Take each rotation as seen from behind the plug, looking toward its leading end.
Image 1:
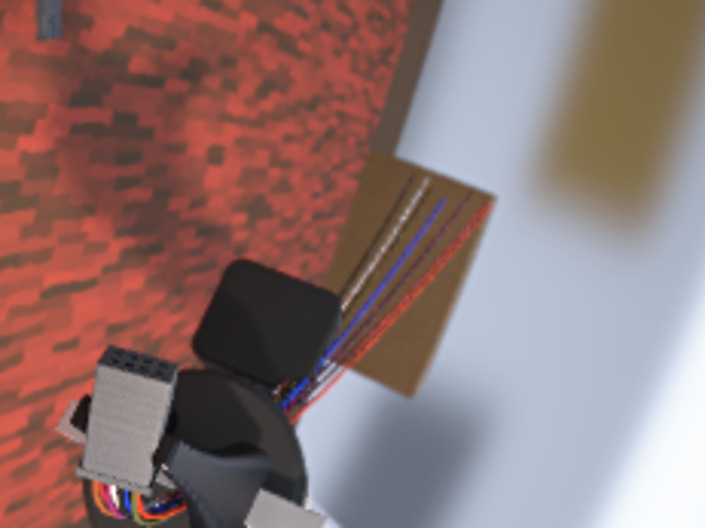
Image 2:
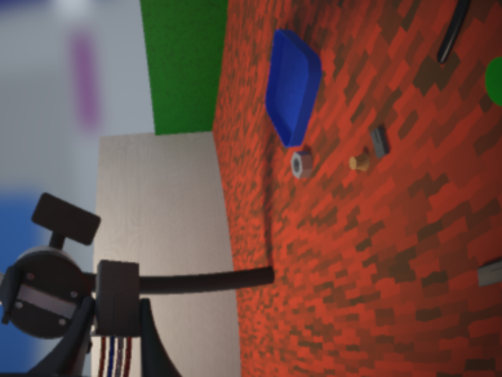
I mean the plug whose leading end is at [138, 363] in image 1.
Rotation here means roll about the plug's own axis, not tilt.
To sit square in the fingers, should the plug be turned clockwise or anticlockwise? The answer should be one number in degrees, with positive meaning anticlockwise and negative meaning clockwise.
16
